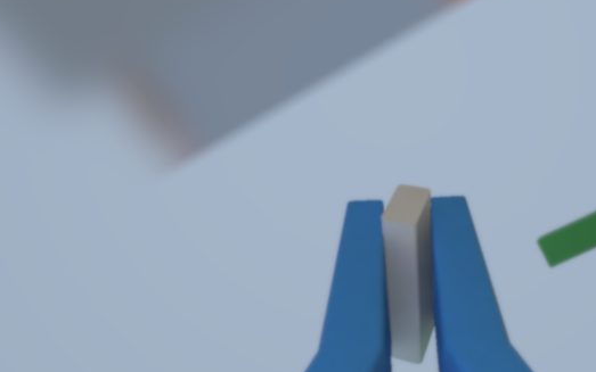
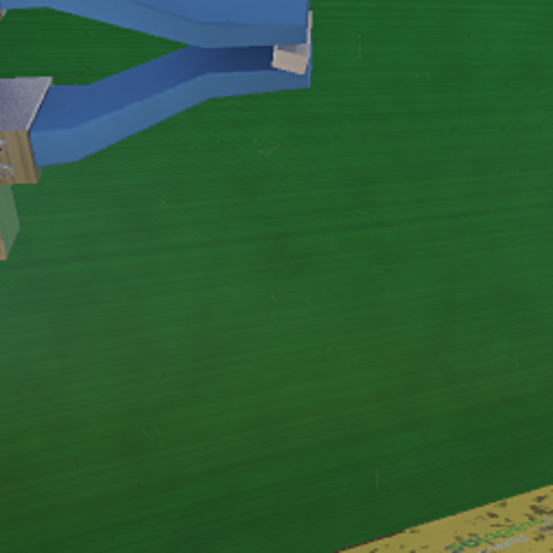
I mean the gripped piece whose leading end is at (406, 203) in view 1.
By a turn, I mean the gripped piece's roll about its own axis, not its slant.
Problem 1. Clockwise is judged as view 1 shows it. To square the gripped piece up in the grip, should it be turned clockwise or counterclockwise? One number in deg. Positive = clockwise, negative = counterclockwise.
-19

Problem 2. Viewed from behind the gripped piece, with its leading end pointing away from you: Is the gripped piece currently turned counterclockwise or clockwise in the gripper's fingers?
Counterclockwise

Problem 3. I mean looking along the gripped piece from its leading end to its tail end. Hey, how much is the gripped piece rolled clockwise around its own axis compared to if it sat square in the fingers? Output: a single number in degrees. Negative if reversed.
+19

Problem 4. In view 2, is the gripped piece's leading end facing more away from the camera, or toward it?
Toward

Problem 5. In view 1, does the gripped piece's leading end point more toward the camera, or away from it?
Toward

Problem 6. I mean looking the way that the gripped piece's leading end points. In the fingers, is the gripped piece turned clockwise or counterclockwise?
Counterclockwise
